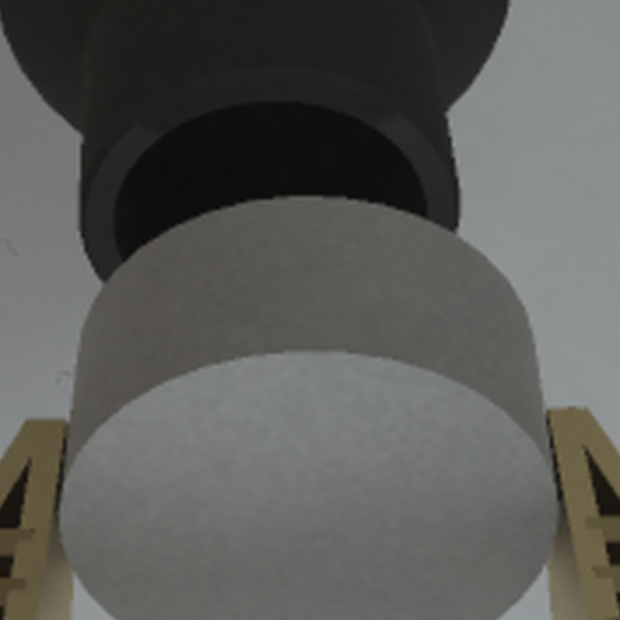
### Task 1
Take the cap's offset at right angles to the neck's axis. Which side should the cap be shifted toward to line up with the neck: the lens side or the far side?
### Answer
the lens side

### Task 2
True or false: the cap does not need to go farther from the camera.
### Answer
True

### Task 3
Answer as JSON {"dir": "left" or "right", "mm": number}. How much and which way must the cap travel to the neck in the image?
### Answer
{"dir": "left", "mm": 1.9}

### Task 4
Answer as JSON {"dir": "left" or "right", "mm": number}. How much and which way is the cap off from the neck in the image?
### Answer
{"dir": "right", "mm": 1.9}

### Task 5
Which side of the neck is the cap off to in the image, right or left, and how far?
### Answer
Right, 1.9 mm

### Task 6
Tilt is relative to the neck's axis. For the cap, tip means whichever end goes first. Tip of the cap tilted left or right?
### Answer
Right

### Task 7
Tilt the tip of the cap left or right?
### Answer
Left

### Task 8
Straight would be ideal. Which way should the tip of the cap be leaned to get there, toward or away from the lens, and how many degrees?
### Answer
Toward the lens, 3°

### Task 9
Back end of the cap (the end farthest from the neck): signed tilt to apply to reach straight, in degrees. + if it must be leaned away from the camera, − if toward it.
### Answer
3°
